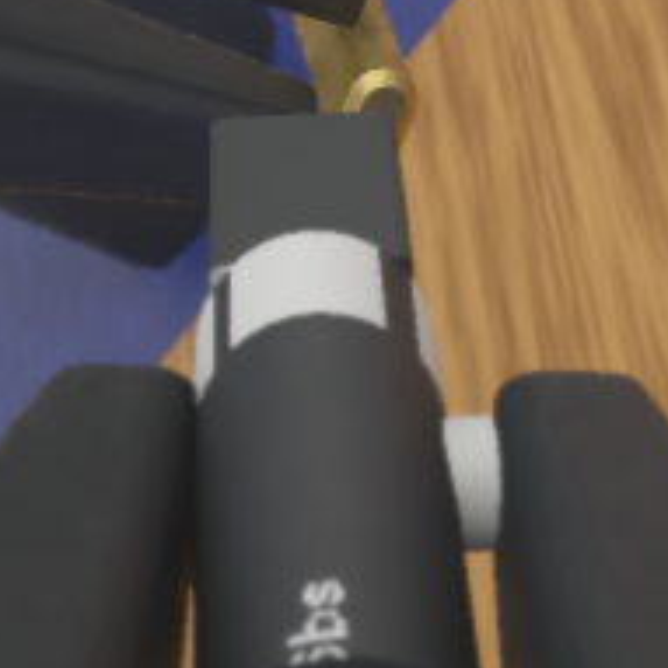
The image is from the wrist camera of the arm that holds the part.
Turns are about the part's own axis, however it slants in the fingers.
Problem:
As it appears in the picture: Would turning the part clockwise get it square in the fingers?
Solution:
Yes
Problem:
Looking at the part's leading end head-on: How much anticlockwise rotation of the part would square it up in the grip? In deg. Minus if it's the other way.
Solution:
+2
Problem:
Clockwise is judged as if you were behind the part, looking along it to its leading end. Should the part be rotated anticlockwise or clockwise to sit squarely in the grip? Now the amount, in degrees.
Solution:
2 degrees clockwise
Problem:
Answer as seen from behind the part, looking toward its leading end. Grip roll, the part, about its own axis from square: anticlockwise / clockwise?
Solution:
Anticlockwise
